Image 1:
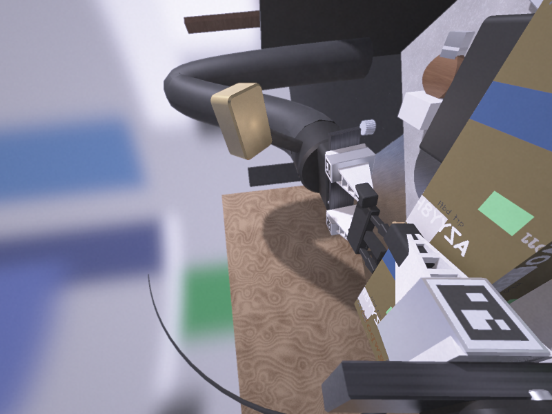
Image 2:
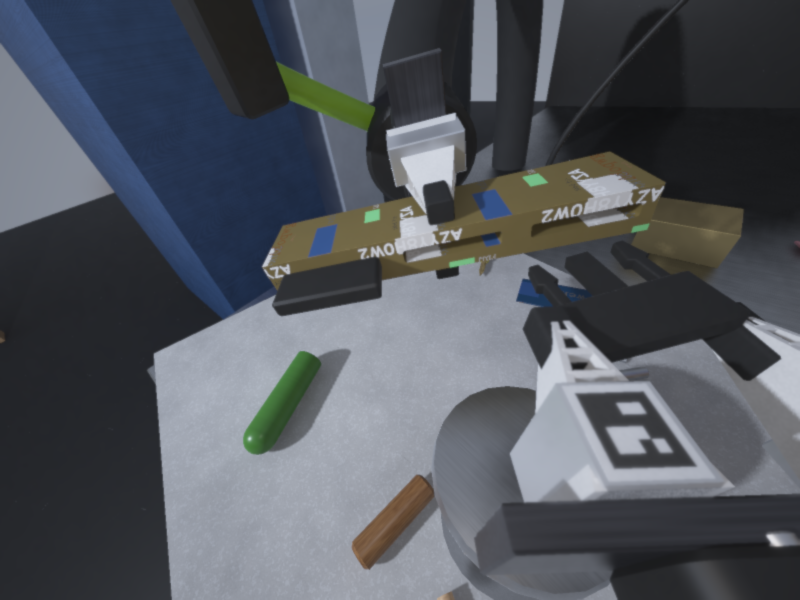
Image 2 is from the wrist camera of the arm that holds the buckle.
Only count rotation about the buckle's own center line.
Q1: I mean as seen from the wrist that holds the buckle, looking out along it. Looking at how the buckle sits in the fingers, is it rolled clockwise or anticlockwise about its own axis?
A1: anticlockwise
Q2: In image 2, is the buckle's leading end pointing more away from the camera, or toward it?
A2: away
